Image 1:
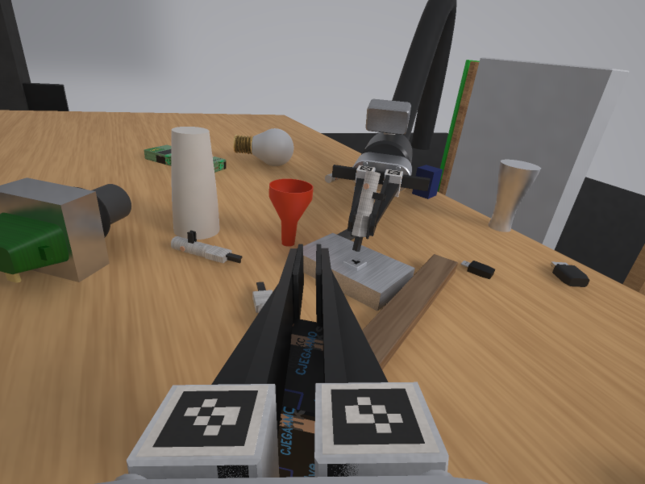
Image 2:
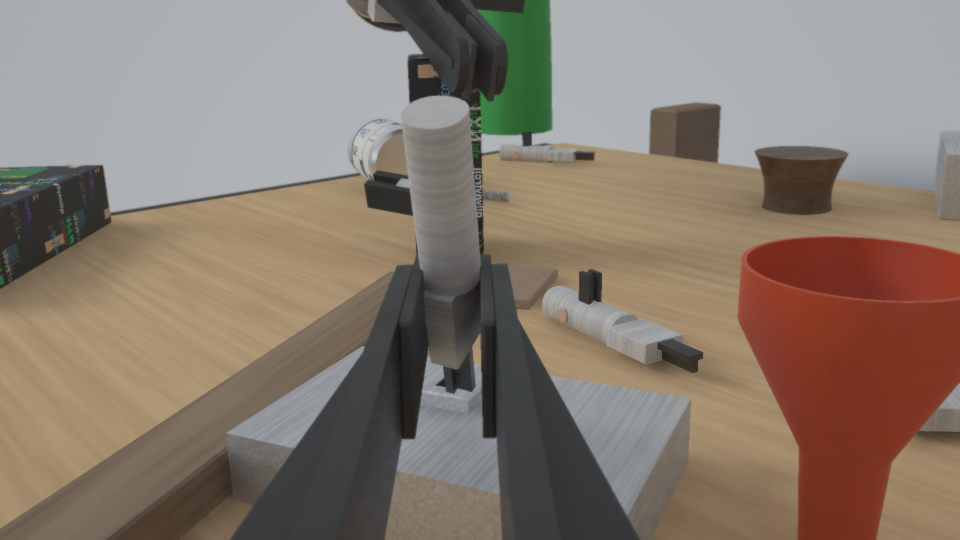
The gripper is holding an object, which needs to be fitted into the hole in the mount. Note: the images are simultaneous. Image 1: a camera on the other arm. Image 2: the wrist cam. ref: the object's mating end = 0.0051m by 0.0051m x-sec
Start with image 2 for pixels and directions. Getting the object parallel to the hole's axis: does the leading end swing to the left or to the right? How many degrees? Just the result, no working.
2.9° left
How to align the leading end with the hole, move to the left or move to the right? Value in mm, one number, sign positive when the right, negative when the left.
-2
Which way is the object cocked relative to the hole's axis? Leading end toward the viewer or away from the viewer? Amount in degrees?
21.0° away
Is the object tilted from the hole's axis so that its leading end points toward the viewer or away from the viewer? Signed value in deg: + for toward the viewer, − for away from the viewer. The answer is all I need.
-21.0
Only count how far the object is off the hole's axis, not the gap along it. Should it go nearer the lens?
No
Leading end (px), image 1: (355, 250)
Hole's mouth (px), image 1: (355, 261)
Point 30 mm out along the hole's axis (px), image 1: (360, 225)
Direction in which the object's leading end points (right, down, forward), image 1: [-0.21, 0.97, 0.13]
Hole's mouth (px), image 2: (454, 382)
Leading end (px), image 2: (462, 386)
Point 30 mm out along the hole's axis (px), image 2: (449, 246)
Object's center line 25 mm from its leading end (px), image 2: (452, 289)
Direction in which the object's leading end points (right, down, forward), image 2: [0.06, 0.79, 0.61]
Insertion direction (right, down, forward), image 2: [0.02, 0.96, 0.28]
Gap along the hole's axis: 4 mm
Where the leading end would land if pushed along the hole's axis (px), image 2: (463, 403)
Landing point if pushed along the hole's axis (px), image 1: (354, 254)
